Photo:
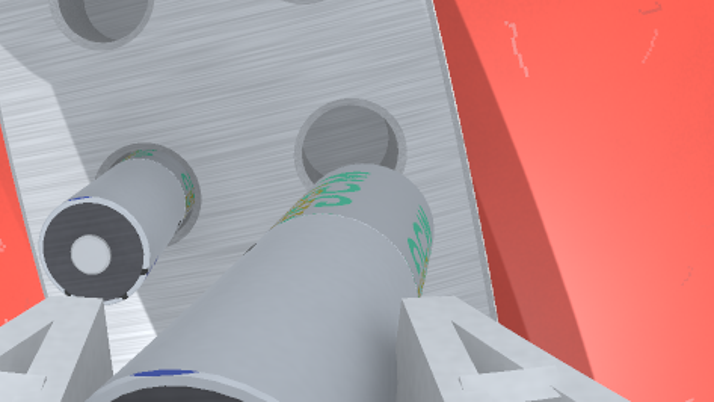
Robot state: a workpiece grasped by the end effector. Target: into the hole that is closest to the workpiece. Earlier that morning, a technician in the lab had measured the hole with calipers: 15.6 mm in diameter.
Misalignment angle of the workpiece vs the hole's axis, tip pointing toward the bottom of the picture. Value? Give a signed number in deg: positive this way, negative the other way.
-1
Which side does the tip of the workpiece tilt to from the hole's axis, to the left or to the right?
Right
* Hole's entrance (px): x=350, y=154
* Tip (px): x=365, y=229
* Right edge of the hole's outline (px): x=399, y=153
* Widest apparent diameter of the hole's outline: 98 px
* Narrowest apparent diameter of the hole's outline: 94 px
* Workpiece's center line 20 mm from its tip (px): x=328, y=295
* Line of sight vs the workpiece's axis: 17°
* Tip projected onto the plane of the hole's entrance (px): x=345, y=158
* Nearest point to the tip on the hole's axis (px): x=373, y=224
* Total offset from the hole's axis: 1 mm
